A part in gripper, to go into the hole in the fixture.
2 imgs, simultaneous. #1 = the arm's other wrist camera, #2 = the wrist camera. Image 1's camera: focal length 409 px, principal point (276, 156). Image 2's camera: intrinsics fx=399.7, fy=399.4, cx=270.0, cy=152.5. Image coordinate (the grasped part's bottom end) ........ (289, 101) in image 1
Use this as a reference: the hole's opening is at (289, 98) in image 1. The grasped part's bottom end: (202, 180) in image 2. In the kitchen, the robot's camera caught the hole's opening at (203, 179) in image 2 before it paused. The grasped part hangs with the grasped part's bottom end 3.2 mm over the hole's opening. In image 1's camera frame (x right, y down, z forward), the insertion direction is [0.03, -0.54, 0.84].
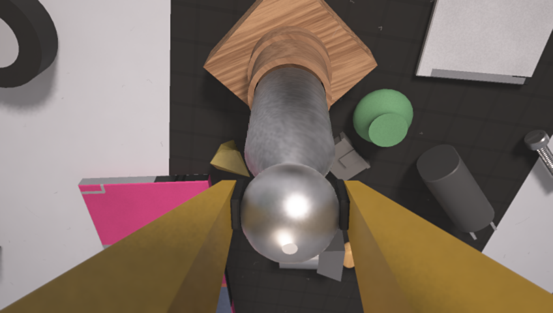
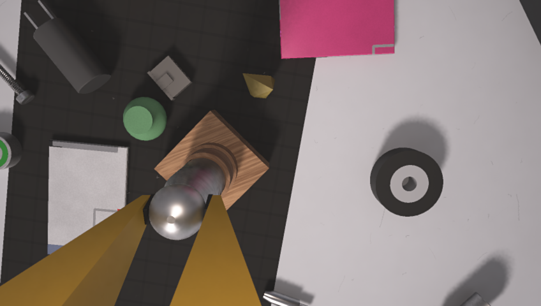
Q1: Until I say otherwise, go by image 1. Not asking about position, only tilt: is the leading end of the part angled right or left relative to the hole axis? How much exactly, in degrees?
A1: 0 degrees
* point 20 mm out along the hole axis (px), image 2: (197, 186)

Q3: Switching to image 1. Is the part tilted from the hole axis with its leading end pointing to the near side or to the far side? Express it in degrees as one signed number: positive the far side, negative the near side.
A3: 0
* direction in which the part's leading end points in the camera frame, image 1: [0.03, -0.54, 0.84]
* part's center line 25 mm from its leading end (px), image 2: (194, 190)
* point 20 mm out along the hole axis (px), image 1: (289, 122)
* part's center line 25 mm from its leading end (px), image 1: (289, 134)

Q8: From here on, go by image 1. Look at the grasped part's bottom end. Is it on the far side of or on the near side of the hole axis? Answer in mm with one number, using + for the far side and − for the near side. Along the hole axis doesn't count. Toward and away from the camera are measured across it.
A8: -0.1

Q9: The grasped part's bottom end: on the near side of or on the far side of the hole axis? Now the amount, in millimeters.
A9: 0.1 mm to the near side
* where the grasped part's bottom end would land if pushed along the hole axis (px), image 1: (289, 98)
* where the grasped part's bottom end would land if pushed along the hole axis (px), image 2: (203, 179)
